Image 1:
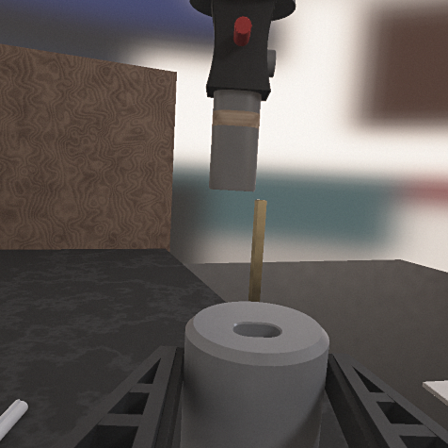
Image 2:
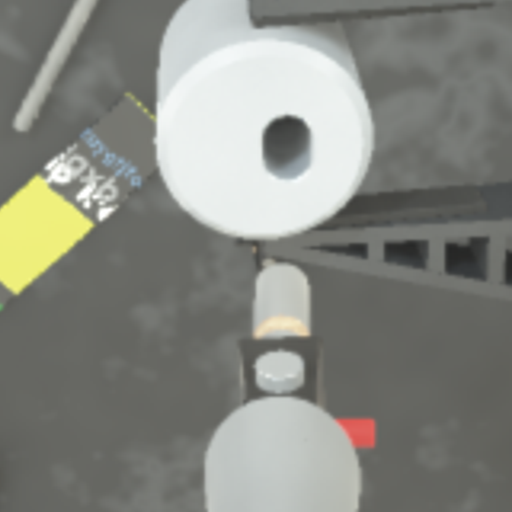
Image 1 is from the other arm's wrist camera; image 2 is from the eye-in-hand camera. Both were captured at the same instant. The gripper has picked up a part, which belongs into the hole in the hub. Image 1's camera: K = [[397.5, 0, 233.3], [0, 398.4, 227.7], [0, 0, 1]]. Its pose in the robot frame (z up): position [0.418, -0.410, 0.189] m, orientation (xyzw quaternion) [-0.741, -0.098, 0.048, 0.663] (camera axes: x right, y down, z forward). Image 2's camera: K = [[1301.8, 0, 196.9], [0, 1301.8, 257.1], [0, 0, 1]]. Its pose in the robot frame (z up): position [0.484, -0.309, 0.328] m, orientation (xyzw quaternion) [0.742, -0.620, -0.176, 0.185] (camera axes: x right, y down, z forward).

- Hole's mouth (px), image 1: [256, 329]
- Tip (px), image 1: [232, 190]
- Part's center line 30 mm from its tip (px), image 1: [240, 39]
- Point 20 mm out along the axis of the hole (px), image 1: [263, 236]
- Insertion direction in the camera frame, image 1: [-0.06, 0.99, 0.16]
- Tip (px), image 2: [282, 295]
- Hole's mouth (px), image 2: [287, 149]
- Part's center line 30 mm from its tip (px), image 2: [281, 440]
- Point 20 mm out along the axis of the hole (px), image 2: [298, 213]
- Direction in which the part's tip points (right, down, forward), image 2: [0.06, -0.49, 0.87]
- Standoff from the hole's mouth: 29 mm
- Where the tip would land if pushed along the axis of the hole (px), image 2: [269, 193]
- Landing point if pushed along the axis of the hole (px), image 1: [224, 322]
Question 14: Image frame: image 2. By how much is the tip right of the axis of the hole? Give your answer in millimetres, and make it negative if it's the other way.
-3
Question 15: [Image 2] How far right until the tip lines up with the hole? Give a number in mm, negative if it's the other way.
3
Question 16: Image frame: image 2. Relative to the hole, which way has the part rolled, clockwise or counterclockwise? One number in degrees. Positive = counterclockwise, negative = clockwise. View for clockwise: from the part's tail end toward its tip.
0
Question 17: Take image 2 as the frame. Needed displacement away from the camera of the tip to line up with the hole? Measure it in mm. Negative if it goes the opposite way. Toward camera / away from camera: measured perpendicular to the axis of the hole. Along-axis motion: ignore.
-7
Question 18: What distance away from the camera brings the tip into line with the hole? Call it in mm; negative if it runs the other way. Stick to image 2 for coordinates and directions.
-7
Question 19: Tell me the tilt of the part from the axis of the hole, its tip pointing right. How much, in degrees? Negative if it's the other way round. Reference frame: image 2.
4
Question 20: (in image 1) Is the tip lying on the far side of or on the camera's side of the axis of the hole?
Far side
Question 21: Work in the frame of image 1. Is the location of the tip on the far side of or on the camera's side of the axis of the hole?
Far side
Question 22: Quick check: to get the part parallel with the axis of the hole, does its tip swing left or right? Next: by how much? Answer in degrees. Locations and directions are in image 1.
0 degrees
